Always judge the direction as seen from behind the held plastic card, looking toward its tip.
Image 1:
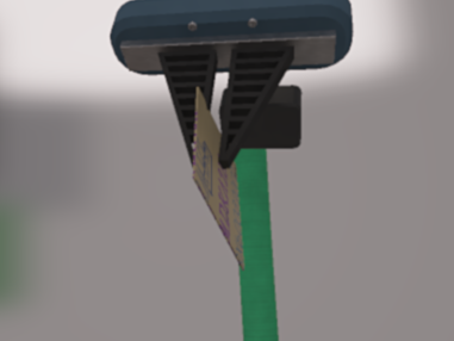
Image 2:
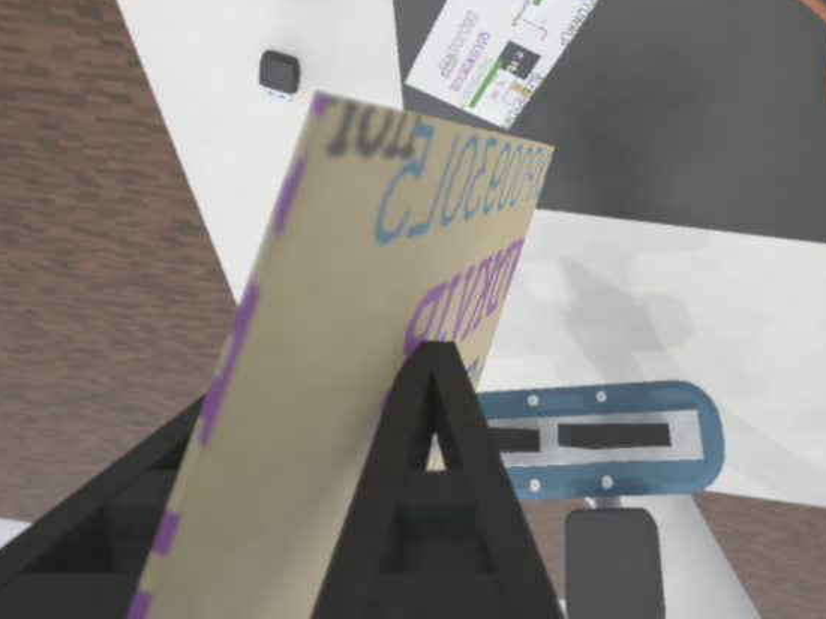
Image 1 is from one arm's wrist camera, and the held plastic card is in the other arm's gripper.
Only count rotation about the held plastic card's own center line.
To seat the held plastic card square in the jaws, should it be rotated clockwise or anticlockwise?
anticlockwise
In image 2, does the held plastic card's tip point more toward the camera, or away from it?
away
